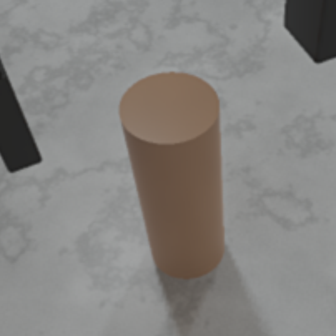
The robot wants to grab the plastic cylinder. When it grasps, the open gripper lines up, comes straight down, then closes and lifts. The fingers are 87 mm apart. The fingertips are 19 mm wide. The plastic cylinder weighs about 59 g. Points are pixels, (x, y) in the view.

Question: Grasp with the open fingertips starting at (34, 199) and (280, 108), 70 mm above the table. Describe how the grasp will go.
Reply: It's held firmly, and lifts cleanly.
